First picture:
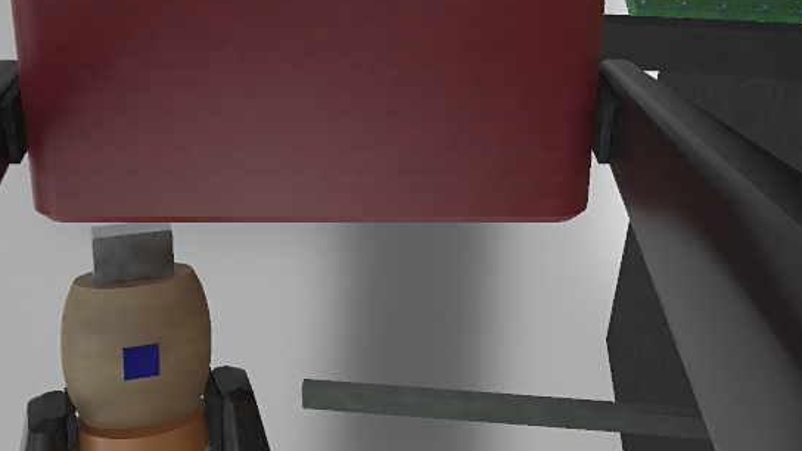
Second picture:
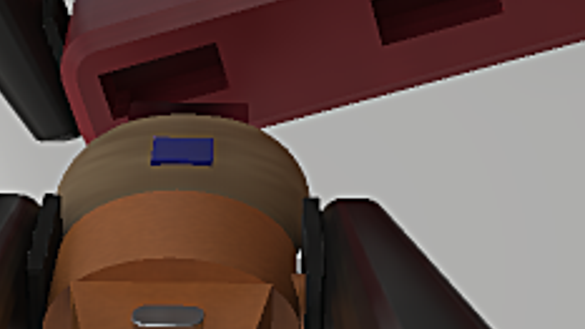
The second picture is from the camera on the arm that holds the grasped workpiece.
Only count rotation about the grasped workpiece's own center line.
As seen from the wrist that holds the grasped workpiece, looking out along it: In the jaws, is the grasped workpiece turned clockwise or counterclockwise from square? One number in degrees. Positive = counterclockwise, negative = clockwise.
0
